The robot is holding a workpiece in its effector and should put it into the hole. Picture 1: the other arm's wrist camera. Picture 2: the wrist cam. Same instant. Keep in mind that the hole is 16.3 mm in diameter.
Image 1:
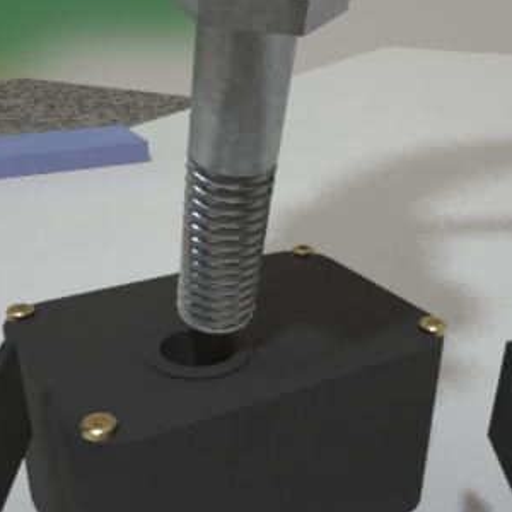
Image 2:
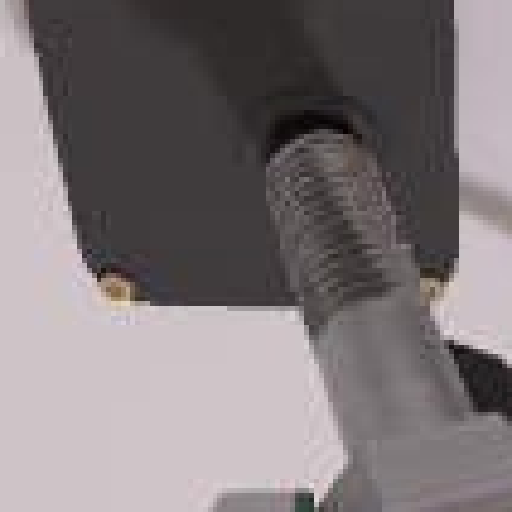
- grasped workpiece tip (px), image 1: (215, 309)
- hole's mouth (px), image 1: (198, 346)
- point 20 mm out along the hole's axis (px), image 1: (196, 257)
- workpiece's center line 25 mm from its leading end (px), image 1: (227, 205)
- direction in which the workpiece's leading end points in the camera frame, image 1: [-0.12, 0.73, 0.67]
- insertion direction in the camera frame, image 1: [-0.01, 0.89, 0.46]
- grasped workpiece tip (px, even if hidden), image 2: (317, 172)
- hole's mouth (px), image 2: (313, 155)
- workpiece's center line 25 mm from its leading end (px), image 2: (357, 286)
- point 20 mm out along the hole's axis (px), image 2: (300, 238)
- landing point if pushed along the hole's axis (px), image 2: (322, 138)
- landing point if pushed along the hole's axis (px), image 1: (215, 346)
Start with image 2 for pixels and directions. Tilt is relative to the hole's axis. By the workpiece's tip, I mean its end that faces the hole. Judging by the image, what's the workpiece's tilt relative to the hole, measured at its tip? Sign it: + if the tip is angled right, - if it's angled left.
-16°
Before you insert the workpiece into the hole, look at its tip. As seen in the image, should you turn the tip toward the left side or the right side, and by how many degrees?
The right side, 16 degrees
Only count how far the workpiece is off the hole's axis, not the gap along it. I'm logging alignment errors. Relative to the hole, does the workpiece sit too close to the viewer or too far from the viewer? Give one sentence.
It sits too close to the viewer.
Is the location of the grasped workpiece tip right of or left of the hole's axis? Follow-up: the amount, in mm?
1.1 mm right
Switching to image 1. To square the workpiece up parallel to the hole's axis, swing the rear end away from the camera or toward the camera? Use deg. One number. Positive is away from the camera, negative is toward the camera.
+15
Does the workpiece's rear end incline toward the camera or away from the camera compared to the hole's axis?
toward
